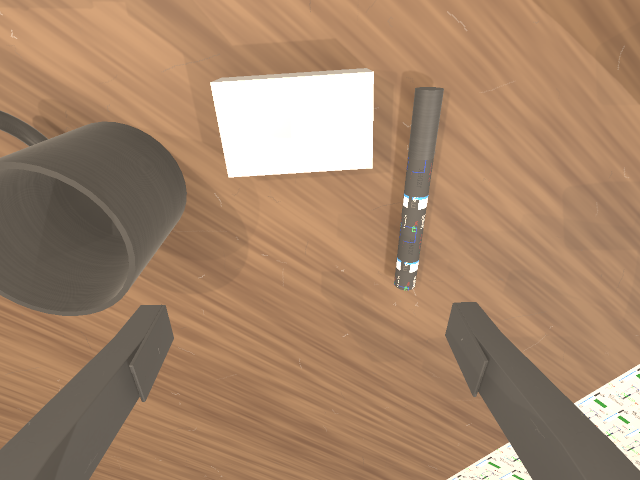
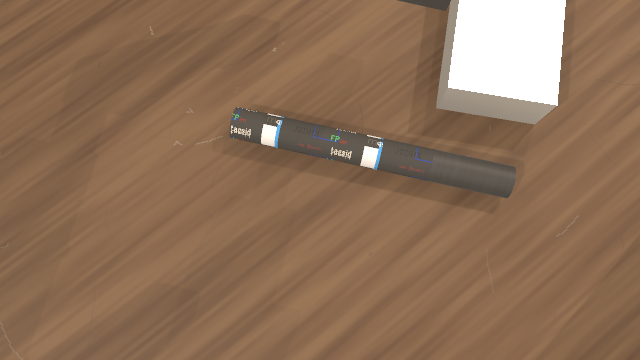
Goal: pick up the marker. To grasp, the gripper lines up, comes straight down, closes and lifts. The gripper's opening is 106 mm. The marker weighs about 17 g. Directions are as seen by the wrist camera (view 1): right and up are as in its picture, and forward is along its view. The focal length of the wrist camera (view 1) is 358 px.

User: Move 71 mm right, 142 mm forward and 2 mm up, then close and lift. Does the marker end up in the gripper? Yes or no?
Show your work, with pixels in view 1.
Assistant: Open fingertips: [338, 277] and [474, 276]
Their height above the table: 4 mm
Way in: clear.
The fingers overlap it by 12 mm from their tips.
Width at the pads: 15 mm
Once gripped, the pads press on it head-on.
Weight: about 17 g
Center of mass: [415, 199], 66 mm horizontally from the middle of where it's gripped
The pads can hold that.
Answer: Yes

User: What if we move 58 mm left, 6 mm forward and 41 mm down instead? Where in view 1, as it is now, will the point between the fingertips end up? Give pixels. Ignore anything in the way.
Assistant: [165, 420]

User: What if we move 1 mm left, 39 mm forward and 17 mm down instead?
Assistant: [310, 337]

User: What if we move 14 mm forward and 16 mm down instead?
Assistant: [311, 351]

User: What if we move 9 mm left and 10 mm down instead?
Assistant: [287, 348]
